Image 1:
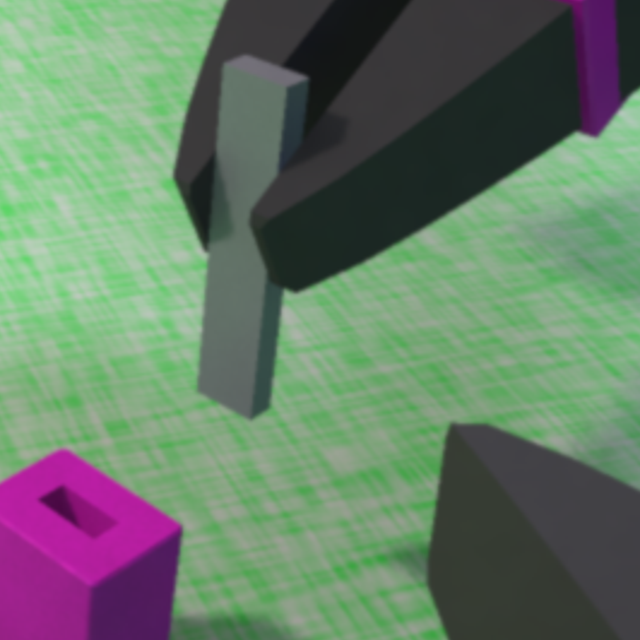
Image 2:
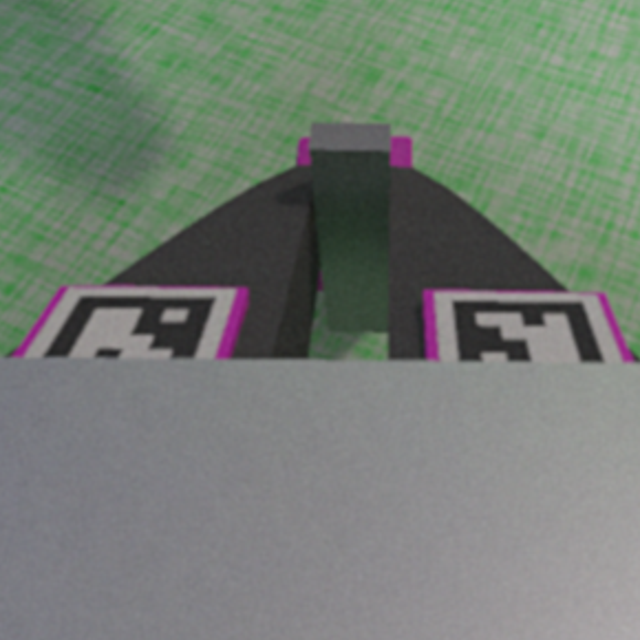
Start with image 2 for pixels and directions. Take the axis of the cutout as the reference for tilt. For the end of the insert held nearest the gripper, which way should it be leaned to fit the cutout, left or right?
left
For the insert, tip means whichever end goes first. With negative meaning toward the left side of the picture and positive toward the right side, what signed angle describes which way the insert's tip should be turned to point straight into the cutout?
+3°
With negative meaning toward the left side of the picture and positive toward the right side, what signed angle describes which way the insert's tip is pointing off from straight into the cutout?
-3°
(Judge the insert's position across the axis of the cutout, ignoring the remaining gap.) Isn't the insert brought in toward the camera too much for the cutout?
Yes
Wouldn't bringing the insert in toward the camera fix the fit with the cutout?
No
